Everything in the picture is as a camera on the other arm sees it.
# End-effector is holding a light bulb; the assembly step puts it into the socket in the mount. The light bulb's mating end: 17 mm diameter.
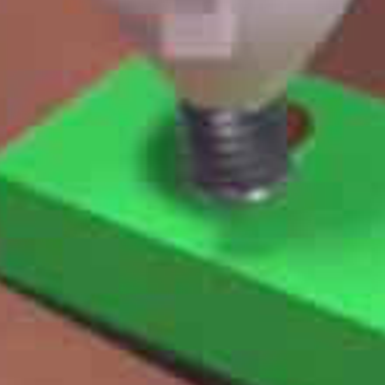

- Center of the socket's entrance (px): [257, 126]
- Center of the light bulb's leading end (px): [236, 173]
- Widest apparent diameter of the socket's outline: 112 px
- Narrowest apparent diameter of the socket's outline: 62 px
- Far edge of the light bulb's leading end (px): [235, 145]
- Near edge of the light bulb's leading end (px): [238, 203]
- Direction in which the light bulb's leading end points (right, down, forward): [0.03, 0.89, 0.45]
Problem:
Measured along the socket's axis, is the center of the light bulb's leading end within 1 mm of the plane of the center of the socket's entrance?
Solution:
Yes
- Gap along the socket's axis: 0.2 mm
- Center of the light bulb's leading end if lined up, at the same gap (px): [257, 124]
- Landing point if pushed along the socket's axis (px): [236, 174]
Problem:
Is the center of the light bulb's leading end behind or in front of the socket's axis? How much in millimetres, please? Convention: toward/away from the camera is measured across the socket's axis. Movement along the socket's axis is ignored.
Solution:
12.9 mm in front
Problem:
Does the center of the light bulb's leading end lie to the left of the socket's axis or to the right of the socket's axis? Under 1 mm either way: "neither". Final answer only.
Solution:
Left
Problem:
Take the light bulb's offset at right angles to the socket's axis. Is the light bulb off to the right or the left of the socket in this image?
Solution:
The left
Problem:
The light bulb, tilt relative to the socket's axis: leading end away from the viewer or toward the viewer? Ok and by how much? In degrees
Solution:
0°
